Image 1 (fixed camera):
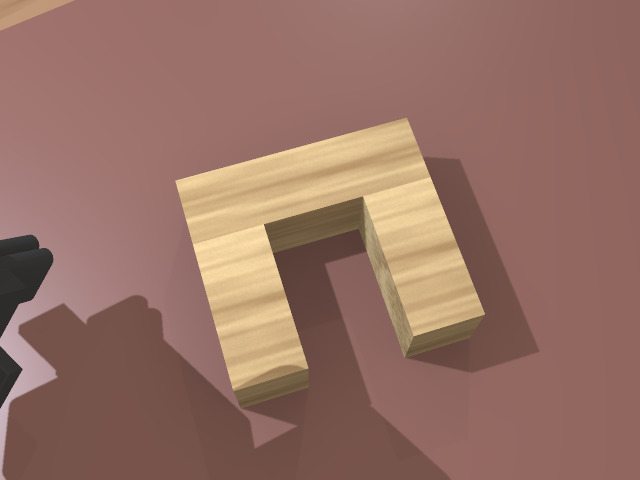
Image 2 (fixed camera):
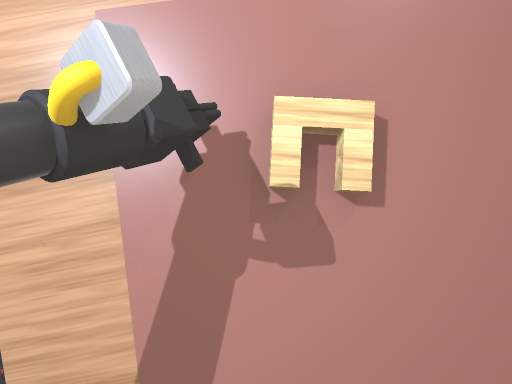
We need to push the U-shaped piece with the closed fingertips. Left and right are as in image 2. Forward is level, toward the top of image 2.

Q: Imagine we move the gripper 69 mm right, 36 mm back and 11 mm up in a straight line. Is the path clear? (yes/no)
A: yes
